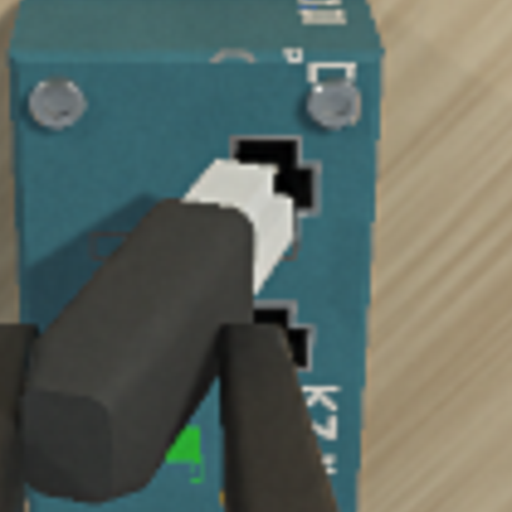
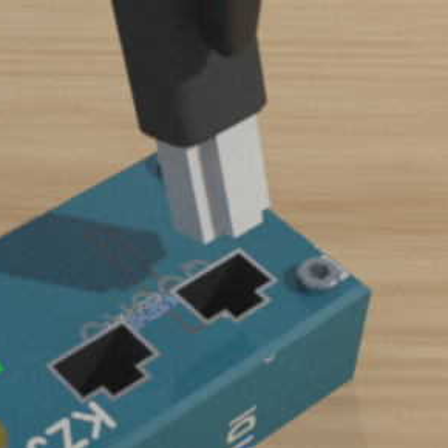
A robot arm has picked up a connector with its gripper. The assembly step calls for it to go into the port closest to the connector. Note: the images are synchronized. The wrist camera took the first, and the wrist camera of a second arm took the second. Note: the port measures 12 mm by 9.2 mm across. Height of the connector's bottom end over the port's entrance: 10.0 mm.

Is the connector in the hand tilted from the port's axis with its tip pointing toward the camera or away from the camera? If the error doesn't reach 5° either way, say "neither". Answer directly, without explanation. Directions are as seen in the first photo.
neither

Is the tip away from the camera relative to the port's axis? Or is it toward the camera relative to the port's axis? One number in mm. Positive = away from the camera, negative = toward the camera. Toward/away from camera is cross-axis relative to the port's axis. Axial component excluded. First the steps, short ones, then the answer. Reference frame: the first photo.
The first photo: tip at (244, 211), port at (264, 188)
The second photo: tip at (222, 219), port at (223, 285)
Let g be the gap along the axis, d the offset away from the first photo's camera, and s the offset to the right in the first photo
s ≈ -2.5 mm
In the first photo it looks 2.3 mm out along the axis: 0.4 g + 0.91 d + 0.01 s = 2.3
In the second photo it looks 9.0 mm out along the axis: 0.68 g - 0.57 d - 0.46 s = 9.0
Solving: g = 10.0 mm, d = -1.8 mm
=> -1.8

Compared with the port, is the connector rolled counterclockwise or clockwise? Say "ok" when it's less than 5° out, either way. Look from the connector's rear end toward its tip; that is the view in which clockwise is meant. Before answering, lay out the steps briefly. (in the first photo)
Across its tip, its midline runs from (206, 206) to (283, 216)
Matched to the port, that would run from (206, 206) to (283, 216)
So it's rolled about 0°
=> ok
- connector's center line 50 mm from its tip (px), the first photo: (78, 431)
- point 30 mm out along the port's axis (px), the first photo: (279, 307)
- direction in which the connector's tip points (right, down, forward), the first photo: [0.32, -0.42, 0.85]
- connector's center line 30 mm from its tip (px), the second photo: (182, 6)
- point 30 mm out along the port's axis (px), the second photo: (235, 118)
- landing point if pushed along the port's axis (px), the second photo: (219, 269)
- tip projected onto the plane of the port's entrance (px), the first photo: (241, 175)

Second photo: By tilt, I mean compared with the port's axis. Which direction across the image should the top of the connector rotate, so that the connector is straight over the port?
Right
